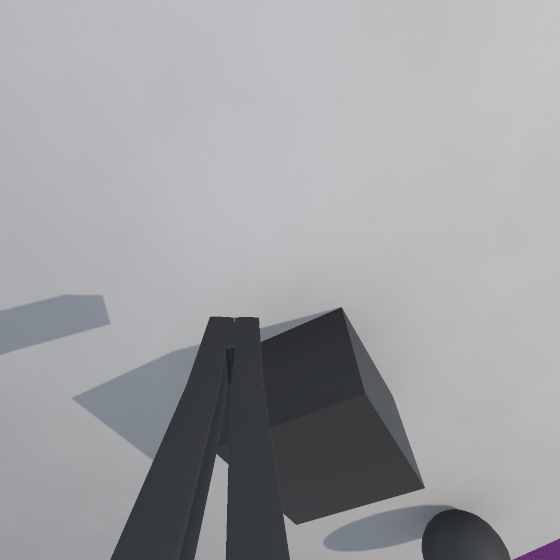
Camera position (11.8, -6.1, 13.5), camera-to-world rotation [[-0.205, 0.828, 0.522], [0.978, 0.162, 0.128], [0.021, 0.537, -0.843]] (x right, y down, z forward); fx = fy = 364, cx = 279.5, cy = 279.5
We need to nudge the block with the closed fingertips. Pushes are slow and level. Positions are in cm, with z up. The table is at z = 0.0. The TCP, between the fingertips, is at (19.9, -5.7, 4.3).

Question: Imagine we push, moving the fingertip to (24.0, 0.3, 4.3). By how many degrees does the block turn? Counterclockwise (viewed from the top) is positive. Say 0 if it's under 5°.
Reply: -36
